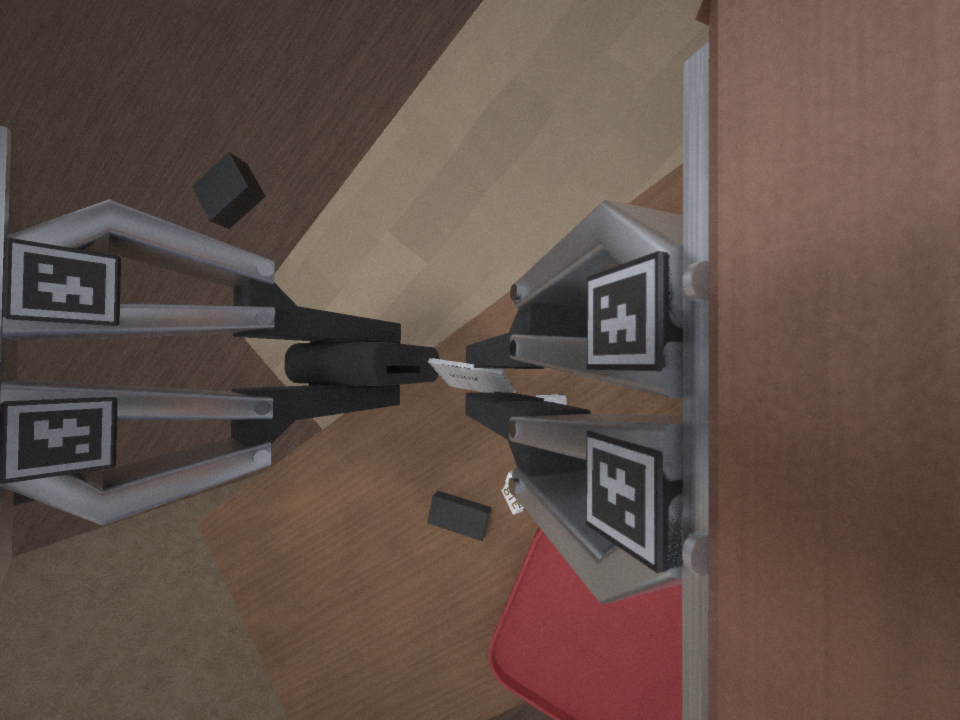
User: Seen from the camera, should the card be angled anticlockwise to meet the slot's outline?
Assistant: Yes
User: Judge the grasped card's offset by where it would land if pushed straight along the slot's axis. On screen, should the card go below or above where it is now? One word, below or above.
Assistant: above
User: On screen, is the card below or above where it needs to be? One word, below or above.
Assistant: below
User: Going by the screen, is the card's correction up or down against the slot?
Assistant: The correction is up on the screen.
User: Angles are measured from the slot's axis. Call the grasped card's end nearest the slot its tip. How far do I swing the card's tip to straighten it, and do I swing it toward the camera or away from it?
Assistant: 4°, toward the camera
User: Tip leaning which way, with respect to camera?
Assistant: Away from the camera.
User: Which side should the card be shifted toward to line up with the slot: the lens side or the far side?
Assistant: the lens side
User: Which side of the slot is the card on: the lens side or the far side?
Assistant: the far side
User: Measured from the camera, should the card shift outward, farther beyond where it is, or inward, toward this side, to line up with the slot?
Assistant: Inward
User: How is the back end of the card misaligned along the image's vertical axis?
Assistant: Tilted down
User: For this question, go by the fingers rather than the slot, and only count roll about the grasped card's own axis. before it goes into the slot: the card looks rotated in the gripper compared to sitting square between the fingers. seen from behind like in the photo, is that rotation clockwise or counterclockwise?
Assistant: clockwise
